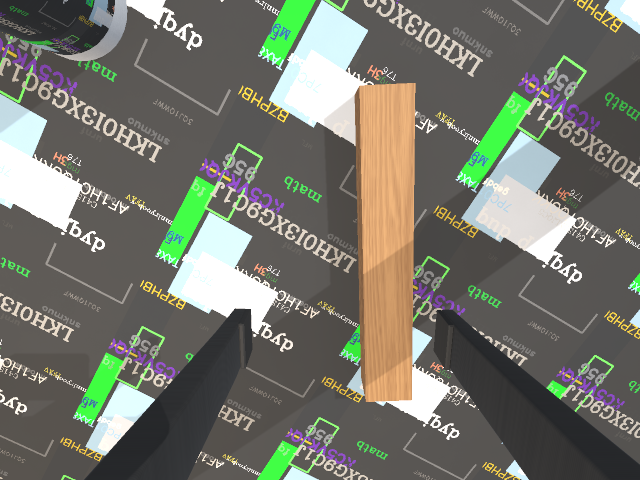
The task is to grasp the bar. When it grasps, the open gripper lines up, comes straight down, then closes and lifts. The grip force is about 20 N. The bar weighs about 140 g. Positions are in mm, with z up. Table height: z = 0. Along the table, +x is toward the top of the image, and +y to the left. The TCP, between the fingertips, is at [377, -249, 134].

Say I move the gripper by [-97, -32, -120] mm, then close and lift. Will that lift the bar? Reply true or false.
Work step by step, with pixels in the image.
Open fingertips: [326, 374] and [419, 374]
Their height above the table: 14 mm
Way in: clear.
The fingers overlap it by 17 mm from their tips.
Width at the pads: 33 mm
Once gripped, the pads press on it head-on.
Weight: about 140 g
Center of mass: [384, 252], 98 mm horizontally from the middle of where it's gripped
The pads can hold that.
Answer: true
